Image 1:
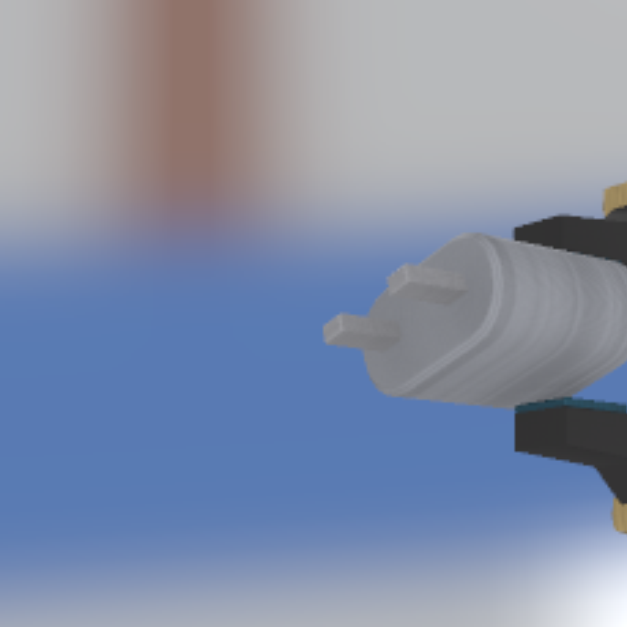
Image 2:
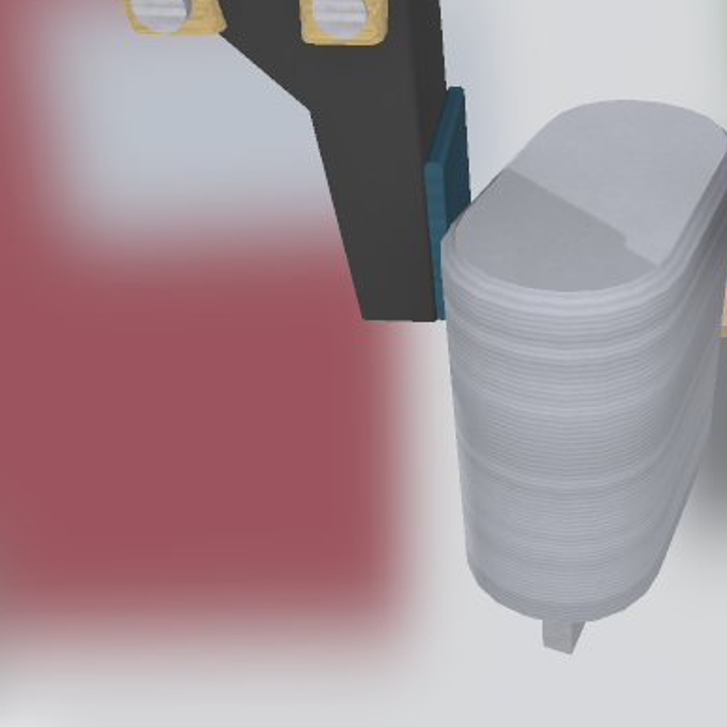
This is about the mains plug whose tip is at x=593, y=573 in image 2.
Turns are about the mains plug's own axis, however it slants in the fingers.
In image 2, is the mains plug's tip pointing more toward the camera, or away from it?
away
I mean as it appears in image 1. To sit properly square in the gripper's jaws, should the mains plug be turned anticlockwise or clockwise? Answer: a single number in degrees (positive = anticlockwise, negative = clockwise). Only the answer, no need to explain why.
-18
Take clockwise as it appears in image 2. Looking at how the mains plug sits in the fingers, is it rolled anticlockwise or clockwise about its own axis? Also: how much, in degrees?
clockwise, 18°
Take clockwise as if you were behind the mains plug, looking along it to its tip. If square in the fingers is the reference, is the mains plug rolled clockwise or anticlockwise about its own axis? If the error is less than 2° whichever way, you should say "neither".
clockwise
